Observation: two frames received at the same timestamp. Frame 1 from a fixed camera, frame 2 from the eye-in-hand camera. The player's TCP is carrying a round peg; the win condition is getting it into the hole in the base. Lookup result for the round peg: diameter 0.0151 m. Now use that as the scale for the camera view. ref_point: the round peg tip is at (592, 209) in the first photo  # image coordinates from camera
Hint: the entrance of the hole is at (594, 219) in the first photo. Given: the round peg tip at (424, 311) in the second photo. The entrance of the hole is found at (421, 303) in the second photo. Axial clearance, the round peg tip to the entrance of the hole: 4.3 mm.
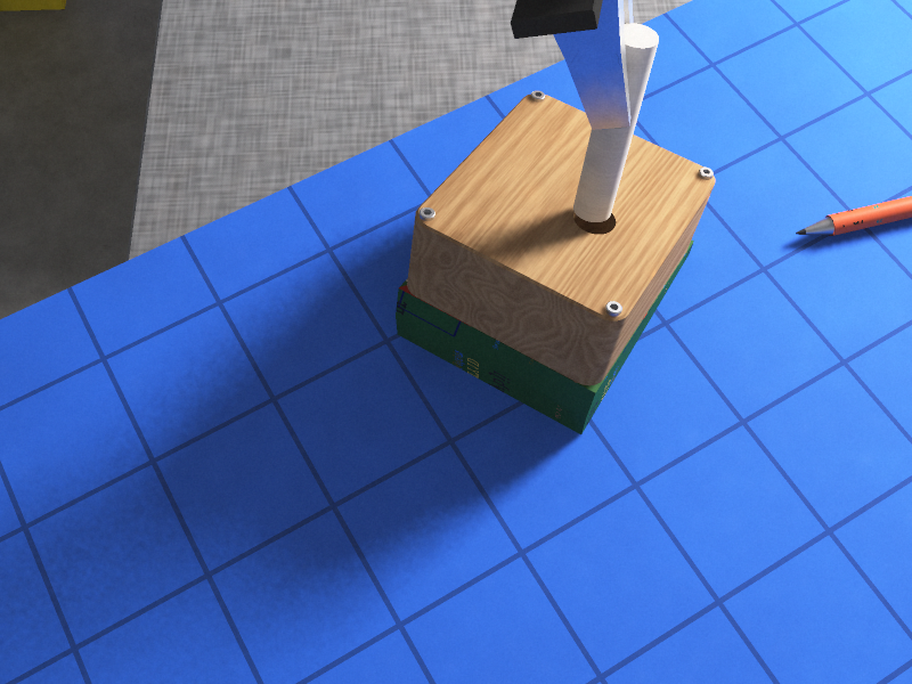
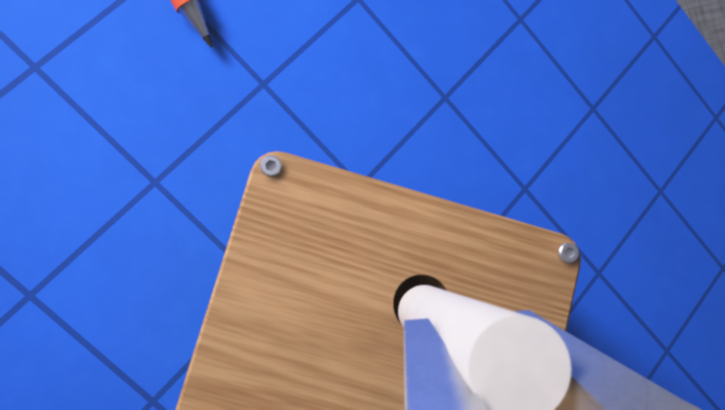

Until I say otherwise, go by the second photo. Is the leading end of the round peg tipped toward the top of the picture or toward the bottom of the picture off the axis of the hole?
Up

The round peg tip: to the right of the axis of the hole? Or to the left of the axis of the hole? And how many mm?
0.1 mm left

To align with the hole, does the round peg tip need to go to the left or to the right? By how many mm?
0.1 mm right

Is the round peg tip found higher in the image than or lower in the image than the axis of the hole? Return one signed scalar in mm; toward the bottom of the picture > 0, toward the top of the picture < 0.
2.0
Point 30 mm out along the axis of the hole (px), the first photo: (612, 161)
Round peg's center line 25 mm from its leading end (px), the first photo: (605, 159)
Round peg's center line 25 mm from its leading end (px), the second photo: (443, 322)
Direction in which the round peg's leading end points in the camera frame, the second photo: [-0.06, 0.09, 0.99]
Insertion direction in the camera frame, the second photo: [-0.10, 0.12, 0.99]
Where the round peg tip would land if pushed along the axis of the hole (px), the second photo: (421, 310)
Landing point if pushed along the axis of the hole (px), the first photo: (589, 217)

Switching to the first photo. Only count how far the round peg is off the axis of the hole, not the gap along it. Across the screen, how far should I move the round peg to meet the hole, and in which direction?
2.0 mm to the right

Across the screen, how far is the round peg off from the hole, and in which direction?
2.0 mm to the left
